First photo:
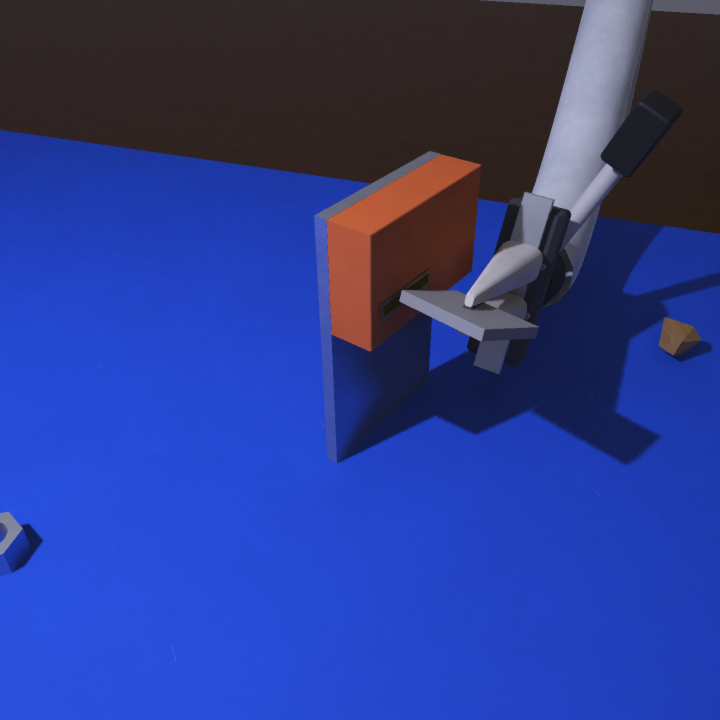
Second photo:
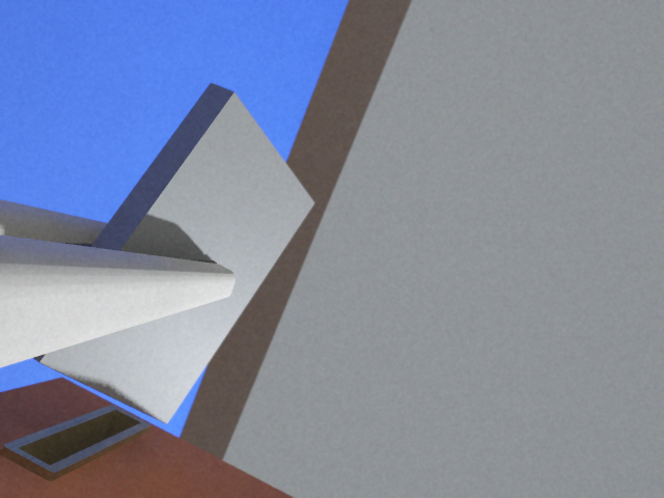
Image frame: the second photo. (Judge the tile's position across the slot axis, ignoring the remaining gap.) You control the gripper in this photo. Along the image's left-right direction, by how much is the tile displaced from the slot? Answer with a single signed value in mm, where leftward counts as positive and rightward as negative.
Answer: +1 mm
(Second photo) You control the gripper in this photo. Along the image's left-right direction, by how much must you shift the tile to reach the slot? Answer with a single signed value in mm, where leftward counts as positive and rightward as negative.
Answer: -1 mm
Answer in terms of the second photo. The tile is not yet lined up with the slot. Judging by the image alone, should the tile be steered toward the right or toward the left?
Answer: Toward the right
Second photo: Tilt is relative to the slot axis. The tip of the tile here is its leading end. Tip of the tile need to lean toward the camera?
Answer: No
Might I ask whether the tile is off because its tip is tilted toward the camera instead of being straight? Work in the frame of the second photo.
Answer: Yes
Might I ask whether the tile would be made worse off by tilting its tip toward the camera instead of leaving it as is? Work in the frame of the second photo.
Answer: Yes
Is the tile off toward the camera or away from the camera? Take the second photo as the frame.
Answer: toward the camera
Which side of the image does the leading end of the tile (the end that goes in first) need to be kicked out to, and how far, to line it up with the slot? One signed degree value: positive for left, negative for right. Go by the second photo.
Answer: -10.1°
